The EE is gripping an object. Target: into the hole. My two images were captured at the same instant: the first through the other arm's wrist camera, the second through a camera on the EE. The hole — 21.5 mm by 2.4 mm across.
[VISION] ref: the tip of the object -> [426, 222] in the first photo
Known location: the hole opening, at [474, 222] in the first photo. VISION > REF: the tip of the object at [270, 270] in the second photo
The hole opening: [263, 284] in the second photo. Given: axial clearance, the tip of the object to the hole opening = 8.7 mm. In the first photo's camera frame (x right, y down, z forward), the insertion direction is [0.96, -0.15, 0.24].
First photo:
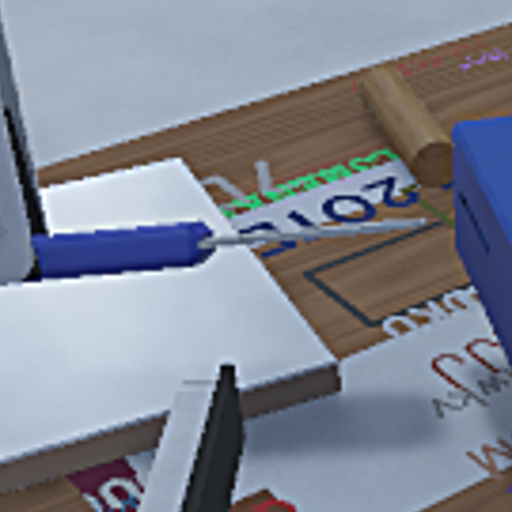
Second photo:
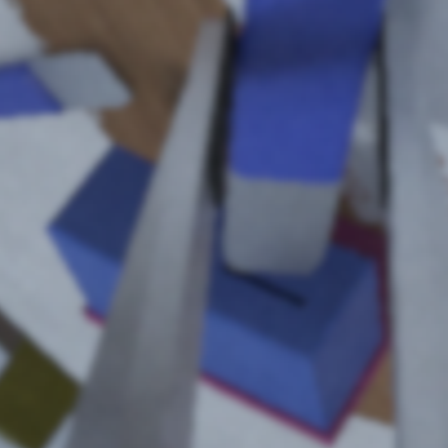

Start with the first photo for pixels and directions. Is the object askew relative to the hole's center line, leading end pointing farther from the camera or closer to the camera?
closer
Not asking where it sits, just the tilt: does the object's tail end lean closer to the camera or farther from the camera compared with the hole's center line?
farther
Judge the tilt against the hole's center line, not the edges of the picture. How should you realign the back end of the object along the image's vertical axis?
Tilt it down
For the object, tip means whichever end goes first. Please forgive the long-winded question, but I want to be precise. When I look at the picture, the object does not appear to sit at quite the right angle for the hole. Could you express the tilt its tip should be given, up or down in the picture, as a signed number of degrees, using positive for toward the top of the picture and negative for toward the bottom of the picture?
+2°
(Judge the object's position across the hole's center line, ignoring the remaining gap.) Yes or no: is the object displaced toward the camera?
No
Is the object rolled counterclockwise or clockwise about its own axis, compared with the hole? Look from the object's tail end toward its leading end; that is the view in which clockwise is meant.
counterclockwise
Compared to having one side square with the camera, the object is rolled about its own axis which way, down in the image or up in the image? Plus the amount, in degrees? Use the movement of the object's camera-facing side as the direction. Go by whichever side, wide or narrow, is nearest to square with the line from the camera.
2° down
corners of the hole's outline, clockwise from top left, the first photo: [461, 190], [488, 245], [488, 256], [461, 201]
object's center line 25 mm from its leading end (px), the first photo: [292, 234]
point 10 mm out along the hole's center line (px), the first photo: [422, 229]
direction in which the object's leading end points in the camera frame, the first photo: [0.99, -0.10, 0.05]
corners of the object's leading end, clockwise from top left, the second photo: [232, 266], [308, 271], [308, 274], [232, 268]
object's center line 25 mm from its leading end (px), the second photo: [279, 212]
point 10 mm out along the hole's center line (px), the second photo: [257, 262]
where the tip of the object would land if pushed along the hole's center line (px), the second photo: [275, 289]
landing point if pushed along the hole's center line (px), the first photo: [471, 216]
